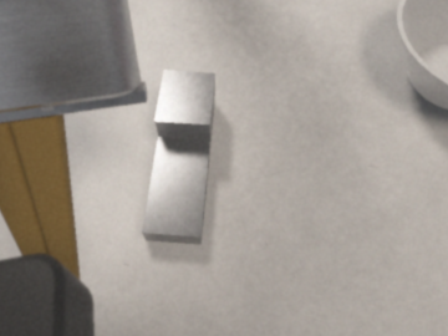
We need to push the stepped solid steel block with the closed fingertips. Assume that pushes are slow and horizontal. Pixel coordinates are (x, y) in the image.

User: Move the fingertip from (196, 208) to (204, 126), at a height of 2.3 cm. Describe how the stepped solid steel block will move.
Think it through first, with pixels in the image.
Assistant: In the image, it goes mostly up.
The center of mass is at (184, 142). Projected to the push's height, it's at (183, 136).
The push's line passes right of the center of mass.
Pushing up, right of the center of mass, turns it counterclockwise.
Answer: It slides, and turns counterclockwise by about 15° (seen from above).
